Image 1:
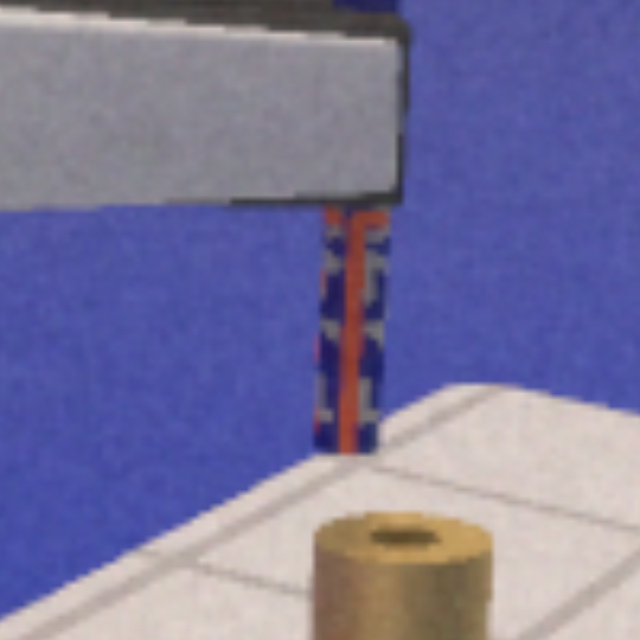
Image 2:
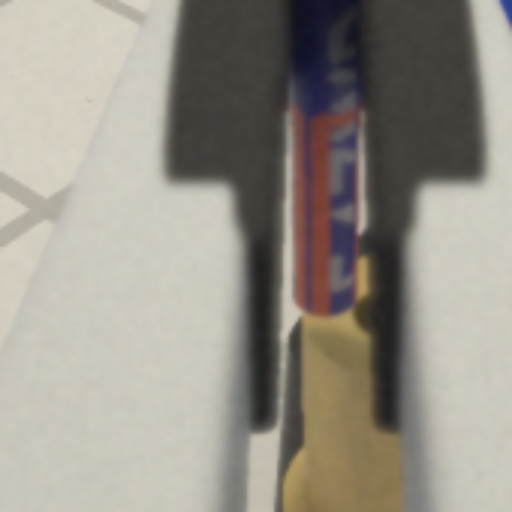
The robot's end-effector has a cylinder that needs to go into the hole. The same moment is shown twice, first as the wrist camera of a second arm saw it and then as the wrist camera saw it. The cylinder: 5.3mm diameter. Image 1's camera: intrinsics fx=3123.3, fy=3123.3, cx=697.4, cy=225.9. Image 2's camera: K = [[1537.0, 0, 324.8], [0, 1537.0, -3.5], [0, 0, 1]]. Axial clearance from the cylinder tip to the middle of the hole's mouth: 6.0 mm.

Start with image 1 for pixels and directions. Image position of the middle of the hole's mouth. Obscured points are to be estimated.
(404, 537)
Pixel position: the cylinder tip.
(346, 447)
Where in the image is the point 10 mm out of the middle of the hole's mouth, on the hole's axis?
(409, 415)
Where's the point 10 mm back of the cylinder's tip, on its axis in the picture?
(352, 326)
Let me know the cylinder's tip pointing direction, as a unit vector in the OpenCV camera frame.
[-0.07, 0.98, 0.18]
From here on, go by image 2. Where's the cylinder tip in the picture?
(325, 294)
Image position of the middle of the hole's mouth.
(386, 313)
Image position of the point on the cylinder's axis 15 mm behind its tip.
(325, 145)
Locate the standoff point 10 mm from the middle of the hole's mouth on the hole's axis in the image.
(389, 222)
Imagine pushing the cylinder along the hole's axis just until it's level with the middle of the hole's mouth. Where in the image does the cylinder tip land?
(325, 348)
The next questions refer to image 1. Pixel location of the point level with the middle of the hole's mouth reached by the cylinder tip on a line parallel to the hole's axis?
(343, 519)
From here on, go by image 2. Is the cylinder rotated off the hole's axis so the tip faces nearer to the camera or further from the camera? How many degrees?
0 degrees
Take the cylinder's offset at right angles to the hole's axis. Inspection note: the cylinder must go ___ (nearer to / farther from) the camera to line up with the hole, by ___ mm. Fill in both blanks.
Farther from, 4.2 mm
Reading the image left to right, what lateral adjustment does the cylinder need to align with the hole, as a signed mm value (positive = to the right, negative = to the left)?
+5.1 mm
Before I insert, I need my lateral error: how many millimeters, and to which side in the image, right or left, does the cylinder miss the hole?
5.1 mm, left
